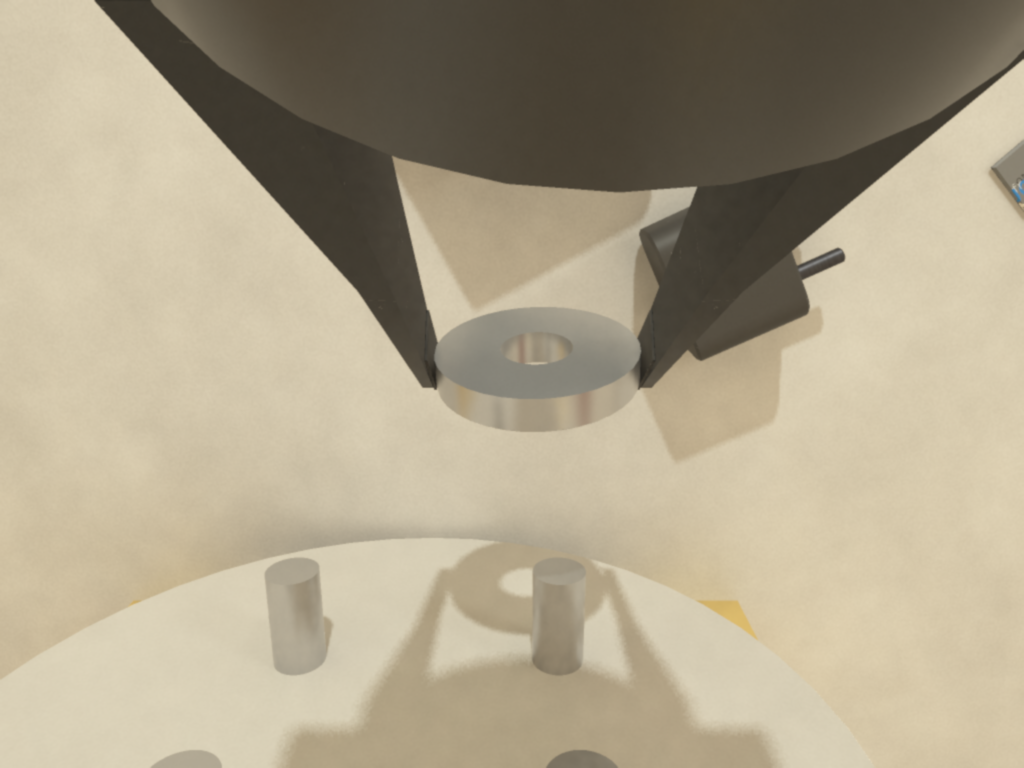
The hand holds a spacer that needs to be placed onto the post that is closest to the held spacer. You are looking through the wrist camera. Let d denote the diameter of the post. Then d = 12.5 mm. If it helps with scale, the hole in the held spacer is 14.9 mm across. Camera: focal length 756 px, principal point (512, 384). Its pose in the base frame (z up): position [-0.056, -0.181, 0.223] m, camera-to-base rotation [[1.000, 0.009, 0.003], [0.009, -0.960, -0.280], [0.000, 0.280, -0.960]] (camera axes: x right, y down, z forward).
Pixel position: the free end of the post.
(559, 570)
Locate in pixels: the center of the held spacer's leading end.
(537, 378)
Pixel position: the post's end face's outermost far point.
(559, 557)
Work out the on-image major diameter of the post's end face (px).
53 px
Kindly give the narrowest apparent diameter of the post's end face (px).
27 px
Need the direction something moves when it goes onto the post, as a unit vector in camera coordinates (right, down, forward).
[0.00, 0.96, 0.28]
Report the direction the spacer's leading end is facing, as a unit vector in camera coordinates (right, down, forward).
[0.04, 0.87, 0.48]
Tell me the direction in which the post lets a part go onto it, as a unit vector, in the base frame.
[0.01, -1.00, 0.00]
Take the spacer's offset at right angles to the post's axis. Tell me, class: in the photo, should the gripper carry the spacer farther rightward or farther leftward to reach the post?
It should carry it farther rightward.
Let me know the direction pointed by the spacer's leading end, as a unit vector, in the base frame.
[0.05, -0.97, -0.22]
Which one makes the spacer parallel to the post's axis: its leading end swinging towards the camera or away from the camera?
Towards
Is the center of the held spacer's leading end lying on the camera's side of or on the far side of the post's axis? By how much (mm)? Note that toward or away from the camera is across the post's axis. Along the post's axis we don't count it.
Camera's side, 5 mm
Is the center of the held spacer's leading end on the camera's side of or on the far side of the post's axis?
Camera's side
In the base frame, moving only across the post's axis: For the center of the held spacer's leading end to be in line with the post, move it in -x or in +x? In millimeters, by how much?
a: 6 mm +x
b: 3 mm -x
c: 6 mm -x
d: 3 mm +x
a
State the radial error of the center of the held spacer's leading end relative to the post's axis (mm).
7 mm
